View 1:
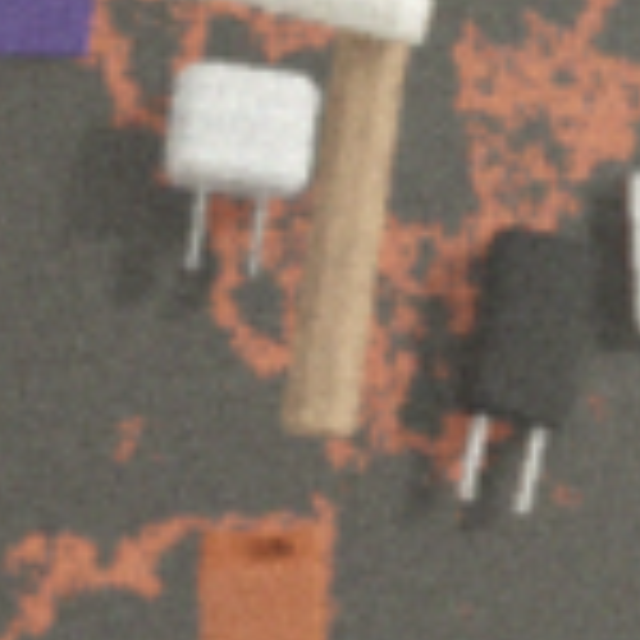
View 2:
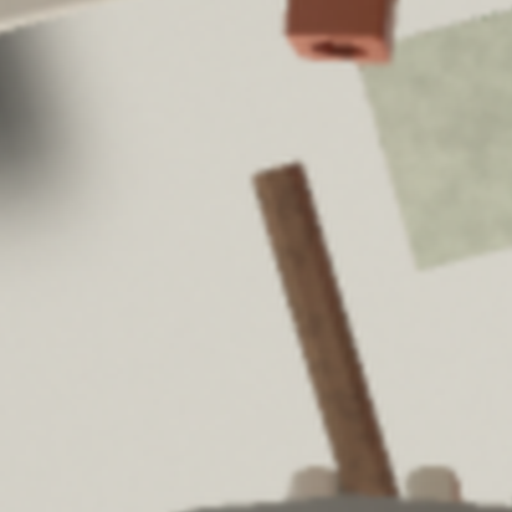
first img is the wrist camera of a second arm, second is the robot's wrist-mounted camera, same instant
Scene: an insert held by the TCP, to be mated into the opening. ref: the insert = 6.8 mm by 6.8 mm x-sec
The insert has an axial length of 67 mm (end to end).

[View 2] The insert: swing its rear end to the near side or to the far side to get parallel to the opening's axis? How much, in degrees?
Near side, 5°
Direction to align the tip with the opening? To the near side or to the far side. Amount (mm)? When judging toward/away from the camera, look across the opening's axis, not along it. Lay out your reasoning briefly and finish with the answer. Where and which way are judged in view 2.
View 2: tip at (276, 168), opening at (338, 50)
View 1: tip at (316, 433), opening at (260, 548)
Let g be the gap along the axis, d the offset away from view 2's camera, and s the offset to the right in view 2
s ≈ -6.1 mm
In view 2 it looks 15.7 mm out along the axis: 0.97 g + 0.26 d = 15.7
In view 1 it looks 5.5 mm across the axis (right is positive): 0.98 d + 0.19 s = 5.5
Solving: g = 14.4 mm, d = 6.8 mm
Answer: Near side, 6.8 mm
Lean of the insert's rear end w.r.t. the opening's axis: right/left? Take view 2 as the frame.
Right
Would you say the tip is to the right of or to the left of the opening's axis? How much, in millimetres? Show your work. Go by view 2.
Tip at (276, 168), opening at (338, 50)
Gap along the axis ≈ 14.4 mm
Pushed straight in, it lands at (288, 58)
Its miss has a component of 48.6 px left
Scale that way ≈ 7.93 px/mm
Offset = 48.6 / 7.93 = 6.1 mm
Answer: Left, 6.1 mm
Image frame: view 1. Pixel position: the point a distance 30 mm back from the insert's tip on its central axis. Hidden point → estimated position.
(359, 133)
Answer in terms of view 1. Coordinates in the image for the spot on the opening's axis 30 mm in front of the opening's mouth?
(258, 260)
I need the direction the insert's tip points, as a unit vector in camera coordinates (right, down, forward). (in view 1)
[-0.14, 0.99, -0.04]
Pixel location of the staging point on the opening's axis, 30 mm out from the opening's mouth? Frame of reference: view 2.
(314, 290)
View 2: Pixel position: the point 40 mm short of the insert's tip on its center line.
(365, 469)
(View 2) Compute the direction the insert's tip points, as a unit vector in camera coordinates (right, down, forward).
[-0.28, -0.96, -0.08]
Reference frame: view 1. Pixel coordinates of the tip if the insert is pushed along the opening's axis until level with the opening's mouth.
(316, 572)
